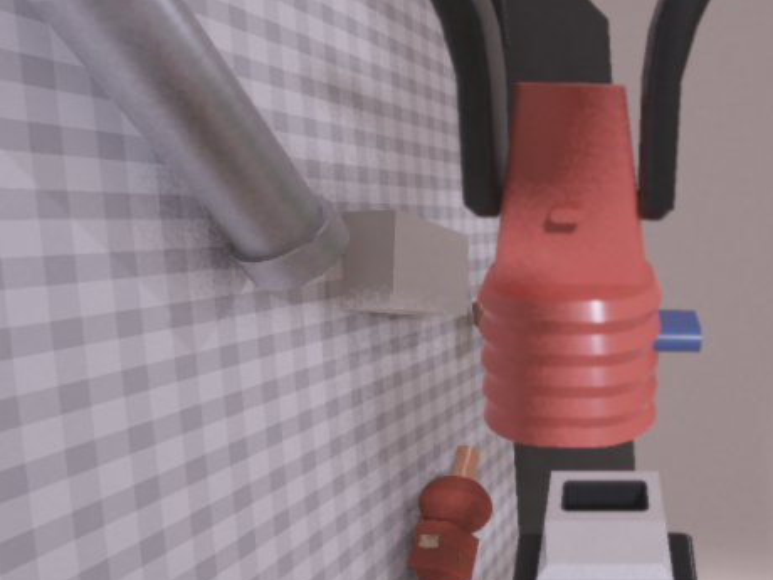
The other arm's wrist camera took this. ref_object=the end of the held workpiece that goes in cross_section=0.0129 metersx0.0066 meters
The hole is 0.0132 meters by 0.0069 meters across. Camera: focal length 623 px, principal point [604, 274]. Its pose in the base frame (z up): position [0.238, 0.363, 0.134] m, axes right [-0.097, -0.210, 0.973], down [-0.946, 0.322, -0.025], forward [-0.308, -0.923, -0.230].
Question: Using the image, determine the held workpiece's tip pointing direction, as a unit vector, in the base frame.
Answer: [-0.99, 0.00, -0.12]

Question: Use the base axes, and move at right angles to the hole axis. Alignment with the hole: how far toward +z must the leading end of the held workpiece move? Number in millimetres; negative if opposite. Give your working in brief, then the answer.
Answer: Move to the right ≈ 5.4 mm, along [-0.10, -0.24, 0.97]
Move further from the camera ≈ -1.4 mm, along [0.02, -0.97, -0.24]
z: 5.4 × 0.97 + -1.4 × -0.24 = 5.6 mm
Final answer: 5.6

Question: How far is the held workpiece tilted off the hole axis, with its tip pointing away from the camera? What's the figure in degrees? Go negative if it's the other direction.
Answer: 0

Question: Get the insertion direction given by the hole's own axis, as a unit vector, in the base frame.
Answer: [-1.00, 0.00, -0.10]

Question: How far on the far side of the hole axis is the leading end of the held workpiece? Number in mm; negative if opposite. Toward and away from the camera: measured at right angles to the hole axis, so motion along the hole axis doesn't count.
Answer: 1.4

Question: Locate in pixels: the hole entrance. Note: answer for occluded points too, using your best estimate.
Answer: [604, 495]

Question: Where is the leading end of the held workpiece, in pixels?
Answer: [571, 438]

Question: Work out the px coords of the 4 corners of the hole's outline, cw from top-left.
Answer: [566, 481], [643, 481], [646, 509], [563, 509]

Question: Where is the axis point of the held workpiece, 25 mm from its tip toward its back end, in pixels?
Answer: [571, 294]

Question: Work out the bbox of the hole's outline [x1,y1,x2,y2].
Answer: [563, 481, 646, 509]

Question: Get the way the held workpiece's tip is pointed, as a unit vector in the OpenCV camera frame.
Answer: [-0.02, 0.94, 0.33]

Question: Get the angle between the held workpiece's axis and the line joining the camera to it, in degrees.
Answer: 56 degrees

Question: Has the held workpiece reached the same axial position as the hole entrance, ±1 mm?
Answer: no

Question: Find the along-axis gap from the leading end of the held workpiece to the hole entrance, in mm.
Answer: 10.1 mm

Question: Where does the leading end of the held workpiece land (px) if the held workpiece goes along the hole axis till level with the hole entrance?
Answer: [572, 490]

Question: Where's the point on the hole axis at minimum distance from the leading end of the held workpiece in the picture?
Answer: [604, 442]

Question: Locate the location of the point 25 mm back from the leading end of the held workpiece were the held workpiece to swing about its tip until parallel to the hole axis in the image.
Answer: [568, 294]

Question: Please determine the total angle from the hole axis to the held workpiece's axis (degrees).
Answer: 1 degree
